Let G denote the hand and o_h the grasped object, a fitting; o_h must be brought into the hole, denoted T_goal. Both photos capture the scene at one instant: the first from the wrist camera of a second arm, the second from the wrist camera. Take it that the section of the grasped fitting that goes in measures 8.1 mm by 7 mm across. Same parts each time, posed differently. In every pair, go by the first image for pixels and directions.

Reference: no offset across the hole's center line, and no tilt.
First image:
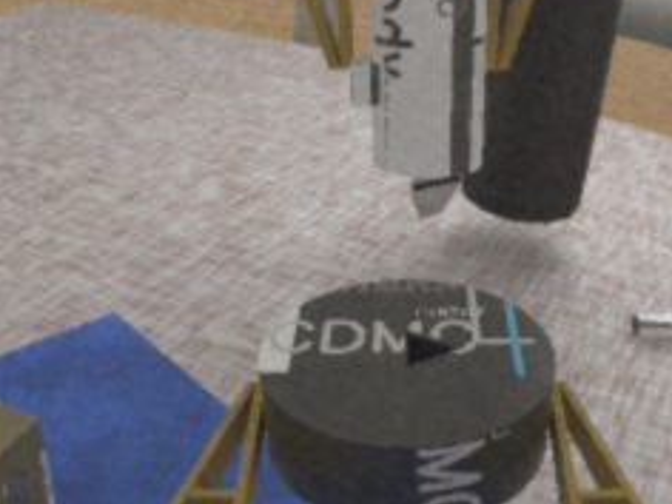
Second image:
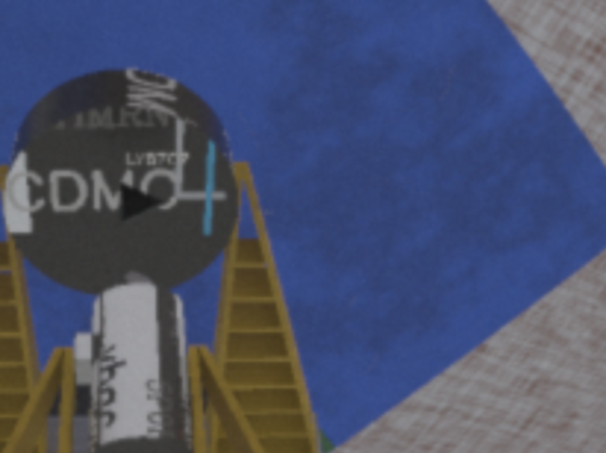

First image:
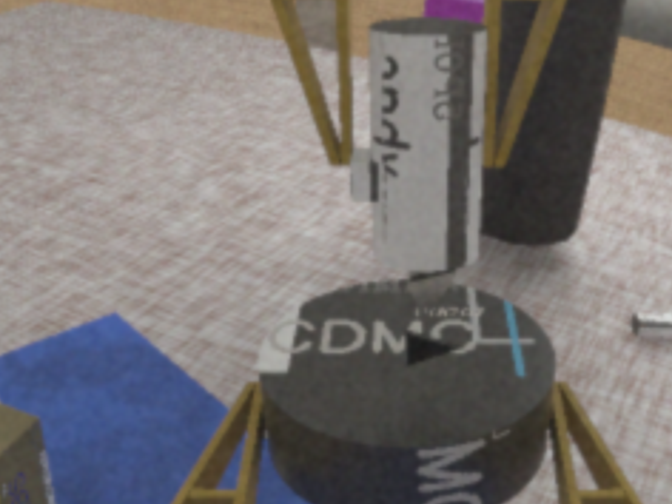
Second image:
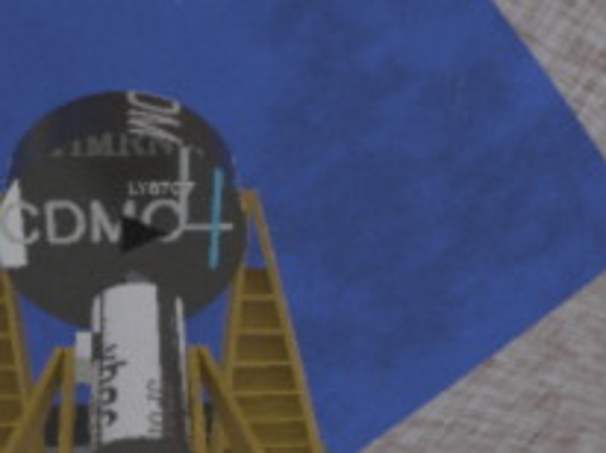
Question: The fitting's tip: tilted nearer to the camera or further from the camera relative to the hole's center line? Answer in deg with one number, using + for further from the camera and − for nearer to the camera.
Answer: 0
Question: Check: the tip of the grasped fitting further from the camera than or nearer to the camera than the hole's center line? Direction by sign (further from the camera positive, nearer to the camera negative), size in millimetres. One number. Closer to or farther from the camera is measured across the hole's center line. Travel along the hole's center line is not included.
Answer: -2.2
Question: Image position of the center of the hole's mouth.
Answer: (425, 347)
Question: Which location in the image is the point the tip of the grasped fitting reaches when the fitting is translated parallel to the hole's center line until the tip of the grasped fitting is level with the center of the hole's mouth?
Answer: (424, 354)
